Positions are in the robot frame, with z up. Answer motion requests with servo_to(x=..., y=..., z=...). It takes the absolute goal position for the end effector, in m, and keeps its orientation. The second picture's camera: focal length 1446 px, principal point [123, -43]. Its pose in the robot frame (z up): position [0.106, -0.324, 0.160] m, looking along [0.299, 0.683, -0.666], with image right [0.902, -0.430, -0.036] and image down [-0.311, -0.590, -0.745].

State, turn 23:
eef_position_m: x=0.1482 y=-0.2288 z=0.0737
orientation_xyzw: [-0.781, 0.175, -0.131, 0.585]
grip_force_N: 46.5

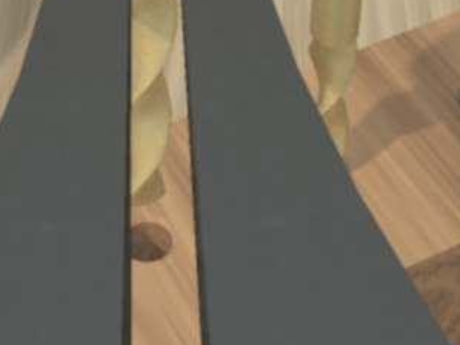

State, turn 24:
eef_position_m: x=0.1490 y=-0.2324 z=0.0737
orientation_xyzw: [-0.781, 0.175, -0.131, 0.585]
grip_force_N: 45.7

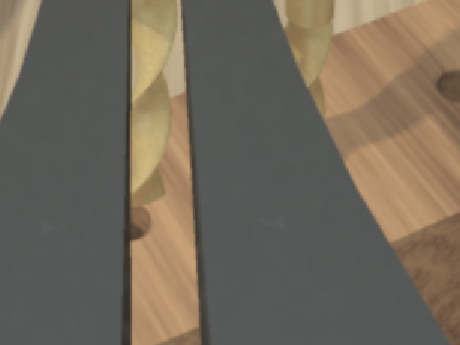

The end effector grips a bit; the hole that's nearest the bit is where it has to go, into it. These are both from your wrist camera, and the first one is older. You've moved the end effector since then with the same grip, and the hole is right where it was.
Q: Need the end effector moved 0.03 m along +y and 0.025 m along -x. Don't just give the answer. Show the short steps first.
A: Now at x=0.1490 y=-0.2324 z=0.0737
Move by x=-0.0250 y=0.0300 z=0.0000
x: 0.1490 - 0.0250 = 0.1240
y: -0.2324 + 0.0300 = -0.2024
z: 0.0737 + 0.0000 = 0.0737
Final answer: servo_to(x=0.1240, y=-0.2024, z=0.0737)
